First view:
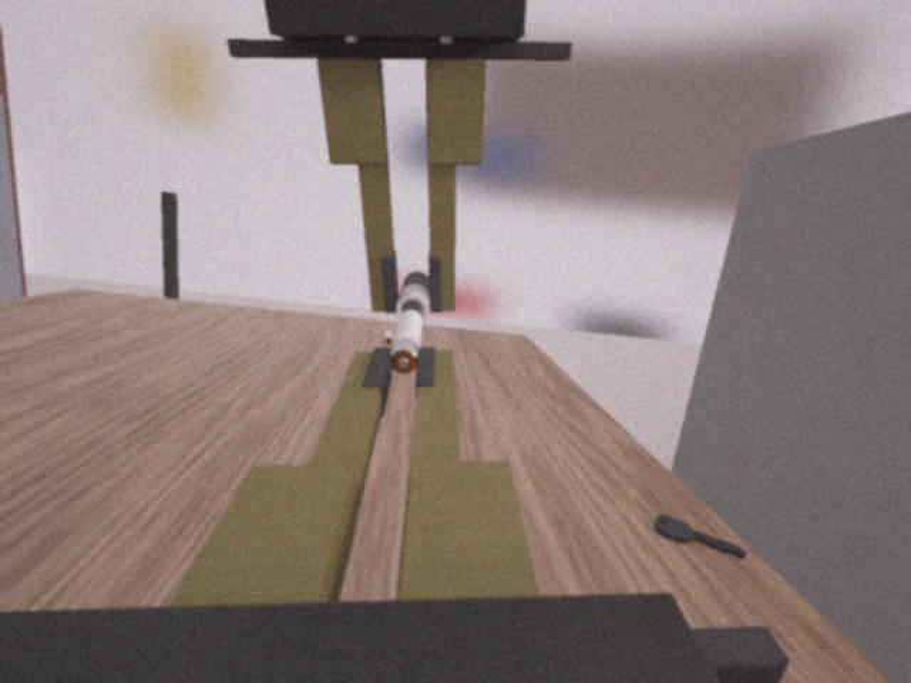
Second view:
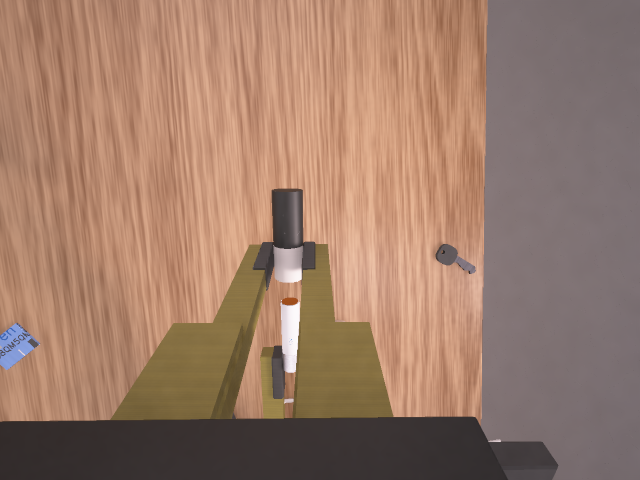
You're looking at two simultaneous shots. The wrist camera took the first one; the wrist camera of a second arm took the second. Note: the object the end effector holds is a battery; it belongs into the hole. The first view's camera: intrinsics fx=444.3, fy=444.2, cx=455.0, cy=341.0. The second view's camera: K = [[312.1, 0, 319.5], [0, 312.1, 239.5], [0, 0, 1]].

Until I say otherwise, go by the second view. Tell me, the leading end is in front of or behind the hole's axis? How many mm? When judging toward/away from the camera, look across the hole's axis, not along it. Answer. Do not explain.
0 mm
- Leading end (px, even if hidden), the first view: (410, 320)
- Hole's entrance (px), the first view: (412, 310)
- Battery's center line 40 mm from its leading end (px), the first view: (404, 357)
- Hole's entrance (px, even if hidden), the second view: (289, 277)
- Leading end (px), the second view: (289, 301)
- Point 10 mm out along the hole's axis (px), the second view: (289, 293)
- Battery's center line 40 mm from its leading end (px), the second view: (291, 361)
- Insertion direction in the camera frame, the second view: [0.00, -0.96, -0.27]
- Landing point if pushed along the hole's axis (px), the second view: (289, 277)
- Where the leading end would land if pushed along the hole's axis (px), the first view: (412, 310)
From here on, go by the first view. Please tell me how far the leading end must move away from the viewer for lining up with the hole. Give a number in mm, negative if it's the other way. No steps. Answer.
0
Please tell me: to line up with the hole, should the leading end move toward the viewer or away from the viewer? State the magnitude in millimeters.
0 mm
